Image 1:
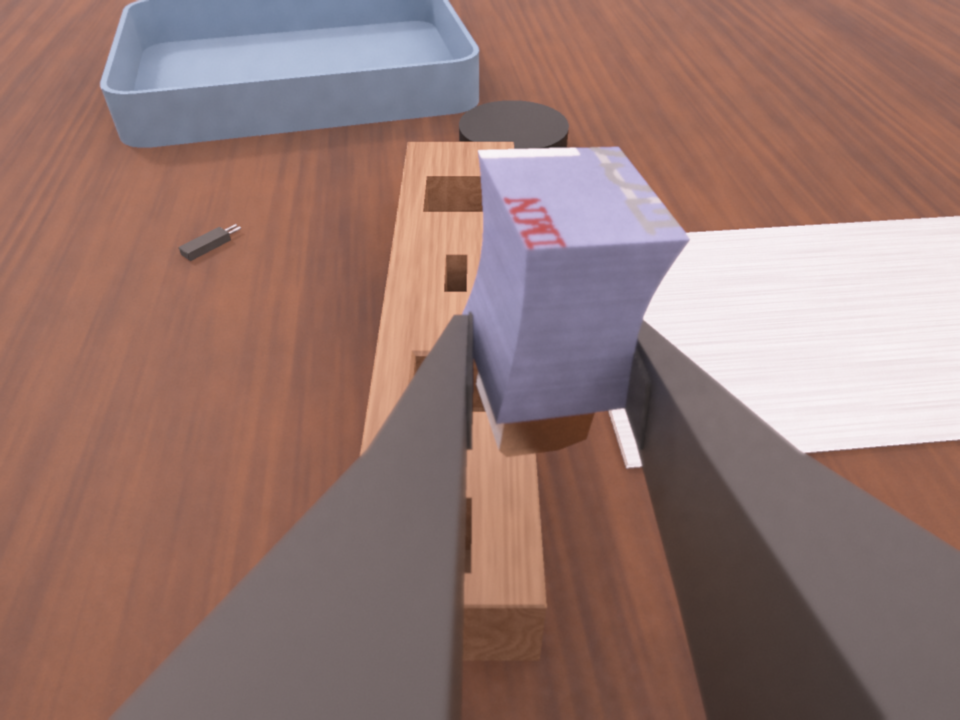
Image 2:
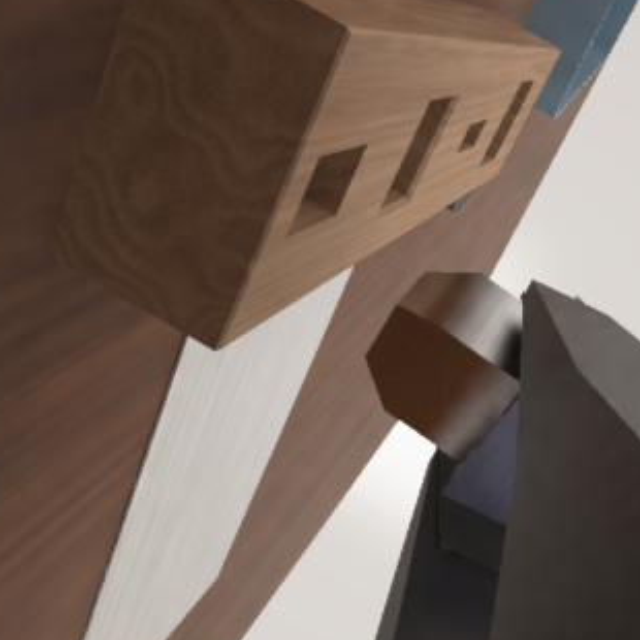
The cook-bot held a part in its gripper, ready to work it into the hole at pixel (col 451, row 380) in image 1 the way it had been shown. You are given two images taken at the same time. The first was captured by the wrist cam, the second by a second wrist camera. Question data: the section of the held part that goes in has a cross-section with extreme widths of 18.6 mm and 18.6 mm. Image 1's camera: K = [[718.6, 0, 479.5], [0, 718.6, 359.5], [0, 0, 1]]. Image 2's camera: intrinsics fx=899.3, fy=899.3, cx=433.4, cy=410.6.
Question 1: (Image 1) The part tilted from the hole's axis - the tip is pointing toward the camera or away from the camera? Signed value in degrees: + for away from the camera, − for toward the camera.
-1
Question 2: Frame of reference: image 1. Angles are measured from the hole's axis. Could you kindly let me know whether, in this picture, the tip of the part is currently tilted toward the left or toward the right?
The tip is tilted toward the left.
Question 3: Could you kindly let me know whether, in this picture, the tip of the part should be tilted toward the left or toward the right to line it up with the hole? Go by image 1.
The tip should be tilted toward the right.
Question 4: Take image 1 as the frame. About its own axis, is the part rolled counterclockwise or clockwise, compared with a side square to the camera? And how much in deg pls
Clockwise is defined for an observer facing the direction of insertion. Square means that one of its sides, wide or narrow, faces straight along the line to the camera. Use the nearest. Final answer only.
26° counterclockwise
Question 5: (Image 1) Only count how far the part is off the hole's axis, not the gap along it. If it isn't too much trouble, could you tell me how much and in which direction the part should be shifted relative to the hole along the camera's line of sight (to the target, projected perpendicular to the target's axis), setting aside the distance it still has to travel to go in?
28.4 mm away from the camera
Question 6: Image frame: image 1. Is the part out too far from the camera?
No
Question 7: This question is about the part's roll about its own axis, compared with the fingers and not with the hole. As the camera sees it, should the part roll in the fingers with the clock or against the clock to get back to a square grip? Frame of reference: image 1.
with the clock
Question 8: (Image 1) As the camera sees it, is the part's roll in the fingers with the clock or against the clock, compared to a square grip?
against the clock
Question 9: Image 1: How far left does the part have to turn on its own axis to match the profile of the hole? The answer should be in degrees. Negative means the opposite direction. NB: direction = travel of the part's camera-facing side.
14
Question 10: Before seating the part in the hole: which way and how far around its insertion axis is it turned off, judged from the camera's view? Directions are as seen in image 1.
counterclockwise 14°
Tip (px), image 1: (525, 433)
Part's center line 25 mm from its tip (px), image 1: (543, 348)
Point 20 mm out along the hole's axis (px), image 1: (449, 321)
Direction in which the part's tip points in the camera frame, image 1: [-0.10, 0.72, 0.68]
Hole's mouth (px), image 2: (419, 155)
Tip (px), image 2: (394, 314)
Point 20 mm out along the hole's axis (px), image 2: (518, 211)
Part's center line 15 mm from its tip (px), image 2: (474, 369)
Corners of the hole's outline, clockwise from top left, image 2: (430, 104), (457, 99), (409, 198), (378, 215)
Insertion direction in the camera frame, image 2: [-0.86, -0.50, 0.04]
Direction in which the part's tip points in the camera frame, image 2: [-0.82, -0.57, -0.02]
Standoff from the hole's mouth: 12.7 mm
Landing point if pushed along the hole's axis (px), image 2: (324, 273)
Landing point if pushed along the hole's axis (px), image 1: (522, 469)
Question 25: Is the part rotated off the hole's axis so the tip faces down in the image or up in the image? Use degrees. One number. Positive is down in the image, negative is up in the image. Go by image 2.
-5
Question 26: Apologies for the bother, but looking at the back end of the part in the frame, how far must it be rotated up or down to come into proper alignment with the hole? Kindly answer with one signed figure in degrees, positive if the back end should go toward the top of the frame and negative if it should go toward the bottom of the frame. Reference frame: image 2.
+5°
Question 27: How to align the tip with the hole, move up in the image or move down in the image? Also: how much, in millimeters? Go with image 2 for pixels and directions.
24.3 mm up
